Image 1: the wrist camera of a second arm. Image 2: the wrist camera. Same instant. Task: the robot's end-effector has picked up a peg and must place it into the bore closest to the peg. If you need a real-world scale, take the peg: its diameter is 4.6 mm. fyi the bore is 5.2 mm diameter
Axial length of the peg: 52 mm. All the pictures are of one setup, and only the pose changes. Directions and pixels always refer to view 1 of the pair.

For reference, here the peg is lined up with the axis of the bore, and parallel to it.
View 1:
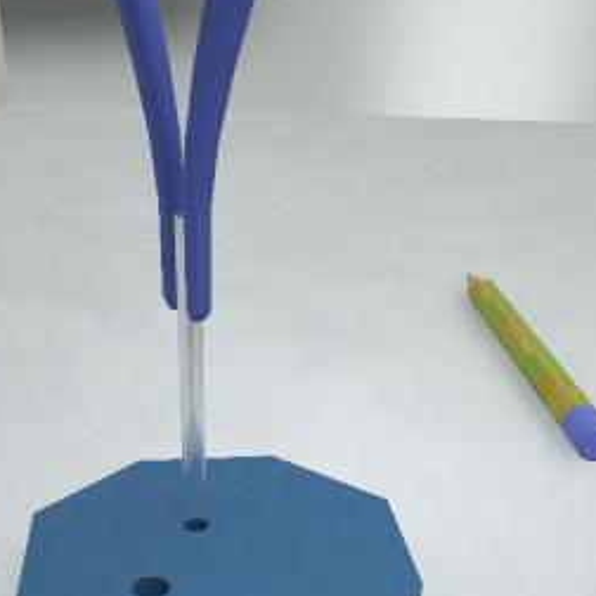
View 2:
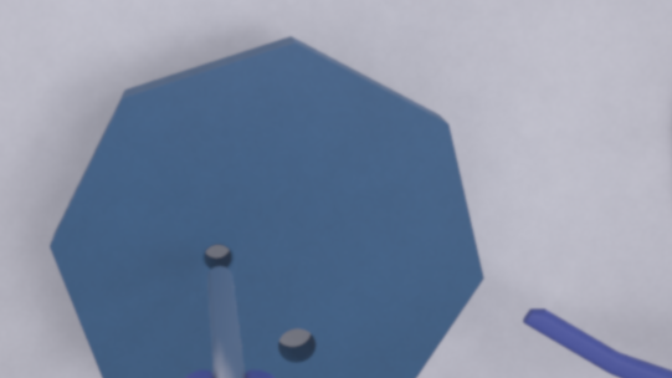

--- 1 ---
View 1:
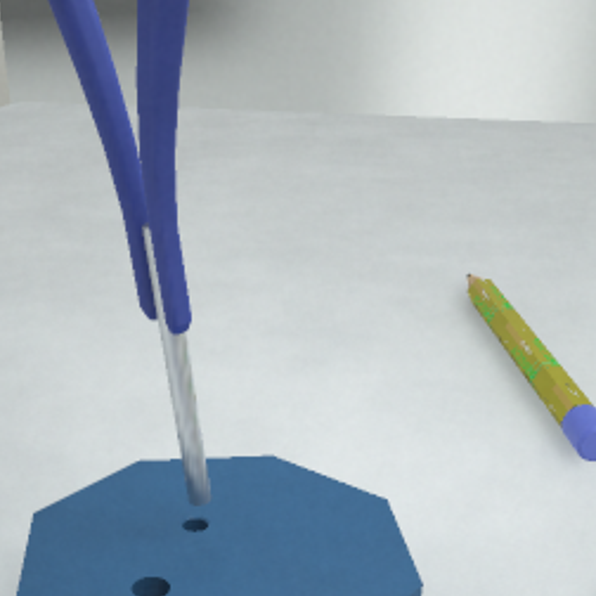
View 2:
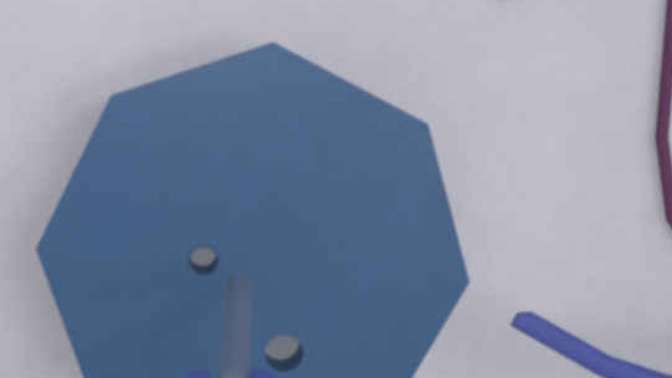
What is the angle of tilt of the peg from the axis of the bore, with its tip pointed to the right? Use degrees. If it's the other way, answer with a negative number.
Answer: 7
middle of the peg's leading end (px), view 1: (200, 499)

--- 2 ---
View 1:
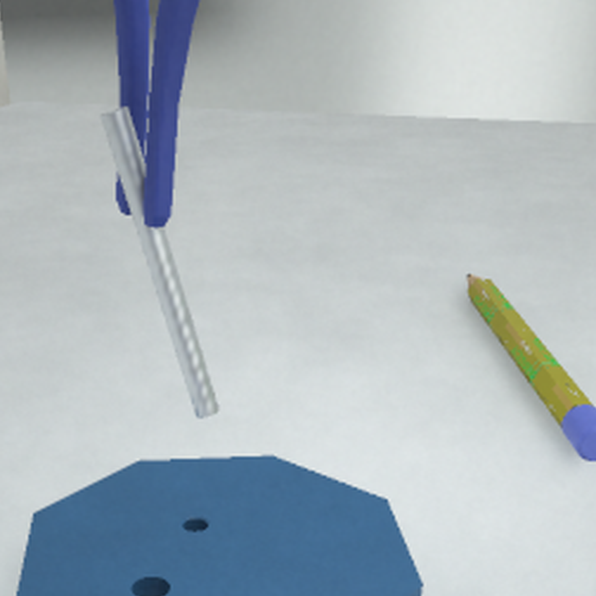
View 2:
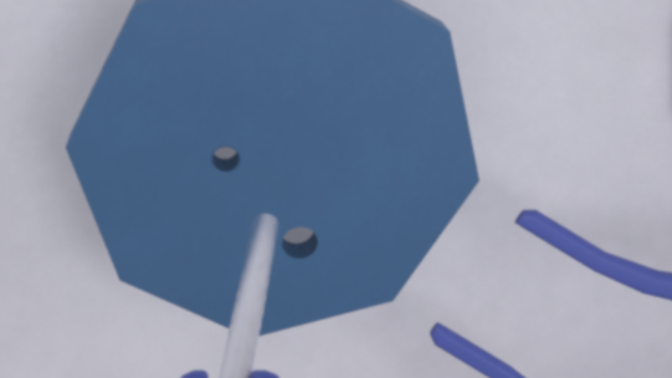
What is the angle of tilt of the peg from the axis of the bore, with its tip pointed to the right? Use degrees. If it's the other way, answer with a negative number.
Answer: 15
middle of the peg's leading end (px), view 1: (207, 412)

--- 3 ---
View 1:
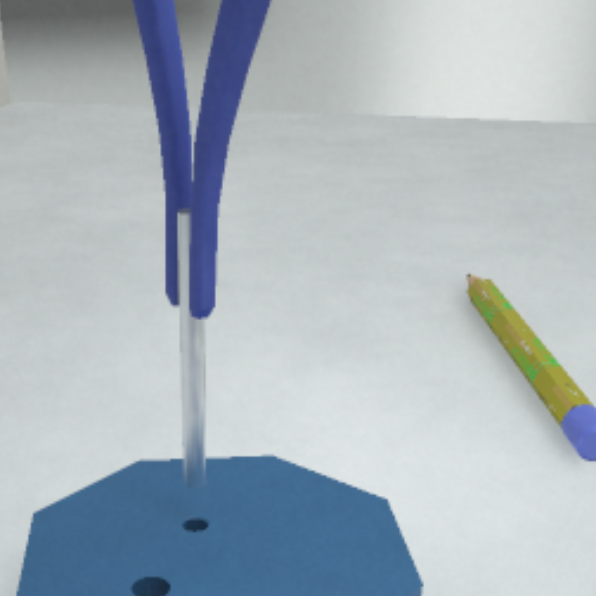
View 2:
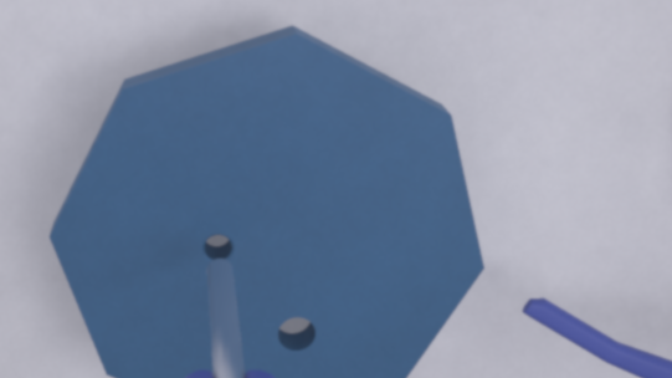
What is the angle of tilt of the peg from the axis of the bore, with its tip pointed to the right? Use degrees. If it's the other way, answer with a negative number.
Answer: 0
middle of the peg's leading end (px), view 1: (195, 482)
